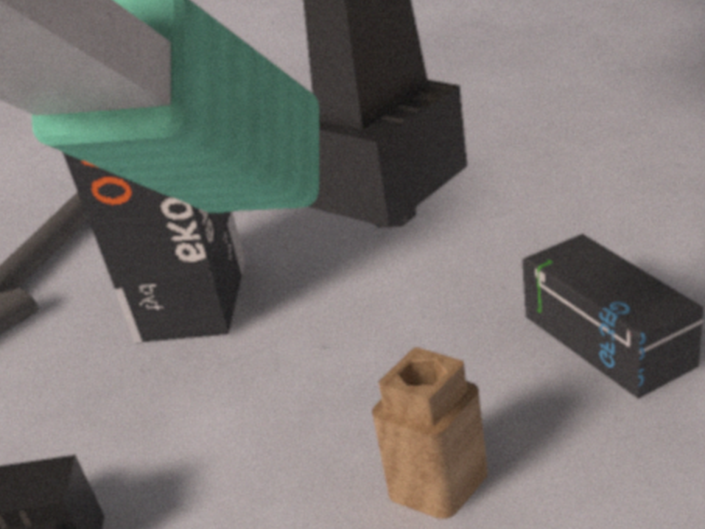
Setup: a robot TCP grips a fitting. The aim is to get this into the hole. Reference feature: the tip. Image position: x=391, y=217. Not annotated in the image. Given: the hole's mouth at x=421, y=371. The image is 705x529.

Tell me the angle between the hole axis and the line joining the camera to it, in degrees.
54
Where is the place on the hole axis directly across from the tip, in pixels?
x=397, y=210
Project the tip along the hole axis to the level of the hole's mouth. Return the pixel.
x=416, y=378
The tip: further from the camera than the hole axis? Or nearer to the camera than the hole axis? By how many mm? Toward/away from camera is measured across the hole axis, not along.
1.7 mm nearer
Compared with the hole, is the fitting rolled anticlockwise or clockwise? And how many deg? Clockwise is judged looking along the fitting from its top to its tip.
0°
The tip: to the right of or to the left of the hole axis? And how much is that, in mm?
1.0 mm left
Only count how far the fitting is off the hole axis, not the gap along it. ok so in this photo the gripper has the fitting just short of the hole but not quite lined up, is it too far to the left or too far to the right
too far to the left
